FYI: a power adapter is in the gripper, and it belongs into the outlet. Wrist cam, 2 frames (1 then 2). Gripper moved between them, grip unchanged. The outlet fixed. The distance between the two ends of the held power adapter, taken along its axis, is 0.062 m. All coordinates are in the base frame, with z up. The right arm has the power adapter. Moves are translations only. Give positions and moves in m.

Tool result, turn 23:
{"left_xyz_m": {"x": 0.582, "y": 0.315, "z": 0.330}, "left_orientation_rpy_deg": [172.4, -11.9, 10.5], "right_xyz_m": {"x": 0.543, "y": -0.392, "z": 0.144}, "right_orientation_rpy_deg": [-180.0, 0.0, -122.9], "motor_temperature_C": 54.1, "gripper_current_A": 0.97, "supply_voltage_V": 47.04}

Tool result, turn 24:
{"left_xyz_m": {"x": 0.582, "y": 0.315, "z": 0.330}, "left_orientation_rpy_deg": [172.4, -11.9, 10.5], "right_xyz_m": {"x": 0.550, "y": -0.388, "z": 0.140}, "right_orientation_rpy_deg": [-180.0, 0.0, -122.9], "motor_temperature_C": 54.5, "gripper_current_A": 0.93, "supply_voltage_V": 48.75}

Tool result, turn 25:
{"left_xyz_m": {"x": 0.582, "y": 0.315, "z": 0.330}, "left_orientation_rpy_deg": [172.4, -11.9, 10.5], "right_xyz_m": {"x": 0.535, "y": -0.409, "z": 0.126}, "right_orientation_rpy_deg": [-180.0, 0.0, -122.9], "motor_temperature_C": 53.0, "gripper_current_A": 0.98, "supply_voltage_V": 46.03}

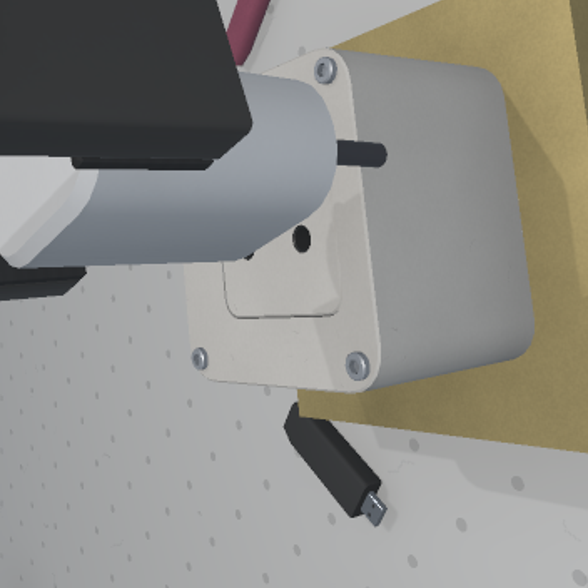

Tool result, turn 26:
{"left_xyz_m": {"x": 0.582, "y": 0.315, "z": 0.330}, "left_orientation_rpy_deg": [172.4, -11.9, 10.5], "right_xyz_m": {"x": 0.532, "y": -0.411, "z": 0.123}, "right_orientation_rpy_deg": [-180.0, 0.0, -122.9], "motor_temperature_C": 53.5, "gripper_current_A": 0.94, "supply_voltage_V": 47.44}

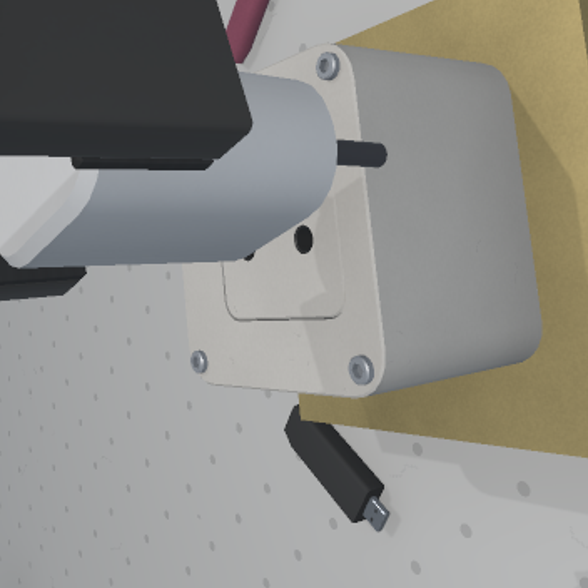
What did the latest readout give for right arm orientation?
[-180.0, 0.0, -122.9]

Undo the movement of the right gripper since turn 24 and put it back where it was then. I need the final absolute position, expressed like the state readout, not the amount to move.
{"x": 0.550, "y": -0.388, "z": 0.140}

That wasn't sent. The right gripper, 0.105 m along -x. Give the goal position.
{"x": 0.427, "y": -0.411, "z": 0.123}
